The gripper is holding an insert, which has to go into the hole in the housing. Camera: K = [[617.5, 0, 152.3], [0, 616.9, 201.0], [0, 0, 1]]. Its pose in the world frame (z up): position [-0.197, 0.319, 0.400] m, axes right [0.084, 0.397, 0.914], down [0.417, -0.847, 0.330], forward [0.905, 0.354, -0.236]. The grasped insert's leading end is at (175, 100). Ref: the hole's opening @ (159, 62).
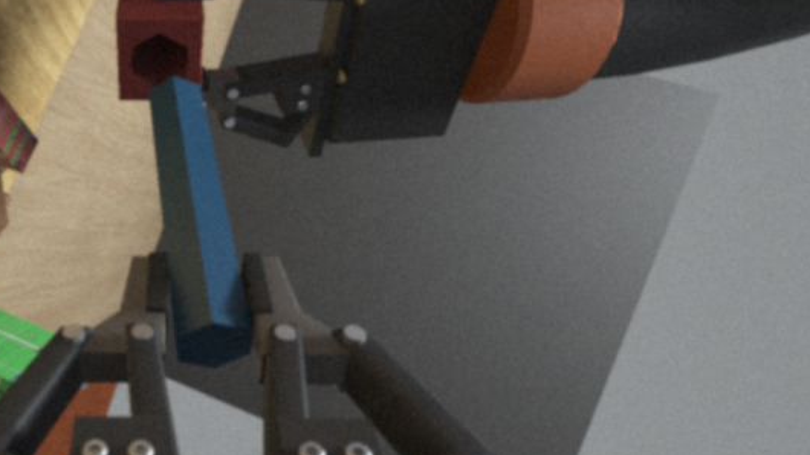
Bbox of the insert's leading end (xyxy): [148, 77, 201, 123]
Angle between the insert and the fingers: 14°
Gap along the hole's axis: 20.8 mm
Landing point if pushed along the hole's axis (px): (174, 69)
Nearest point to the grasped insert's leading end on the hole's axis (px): (159, 93)

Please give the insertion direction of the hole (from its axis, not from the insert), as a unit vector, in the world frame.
[0.37, 0.84, -0.38]

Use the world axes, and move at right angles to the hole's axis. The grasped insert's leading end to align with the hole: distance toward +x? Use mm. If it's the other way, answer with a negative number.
-3.2

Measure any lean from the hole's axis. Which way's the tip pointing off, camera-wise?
Toward the camera.

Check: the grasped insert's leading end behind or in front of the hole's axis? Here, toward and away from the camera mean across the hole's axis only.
Behind

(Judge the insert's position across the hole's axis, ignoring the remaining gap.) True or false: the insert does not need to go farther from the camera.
True

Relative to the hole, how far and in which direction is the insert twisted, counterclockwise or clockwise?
It's twisted 5° counterclockwise.

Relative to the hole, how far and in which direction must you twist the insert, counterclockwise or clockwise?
Twist it 5° clockwise.

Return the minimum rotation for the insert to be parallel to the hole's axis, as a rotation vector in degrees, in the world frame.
[4, -3, -1]

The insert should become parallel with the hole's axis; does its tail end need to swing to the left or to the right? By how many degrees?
5° left
